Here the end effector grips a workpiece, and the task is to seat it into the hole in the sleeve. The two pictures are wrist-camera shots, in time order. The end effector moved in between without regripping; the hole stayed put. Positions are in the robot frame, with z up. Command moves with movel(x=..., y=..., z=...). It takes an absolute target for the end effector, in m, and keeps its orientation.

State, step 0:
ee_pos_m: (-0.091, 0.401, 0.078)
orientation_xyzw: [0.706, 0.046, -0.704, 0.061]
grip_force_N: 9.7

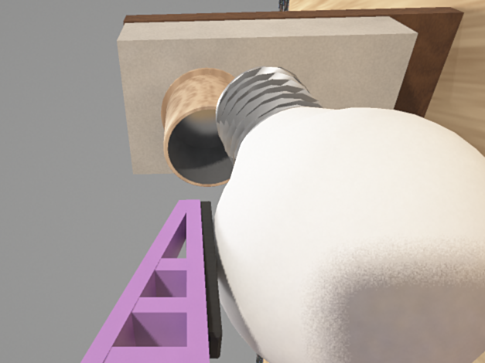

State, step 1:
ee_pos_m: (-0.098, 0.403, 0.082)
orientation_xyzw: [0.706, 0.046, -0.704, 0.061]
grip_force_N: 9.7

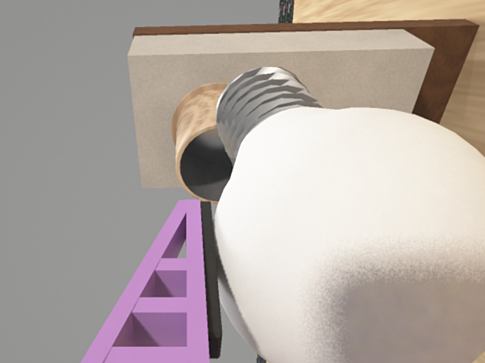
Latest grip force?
9.7 N
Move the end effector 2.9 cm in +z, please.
movel(x=-0.098, y=0.403, z=0.111)
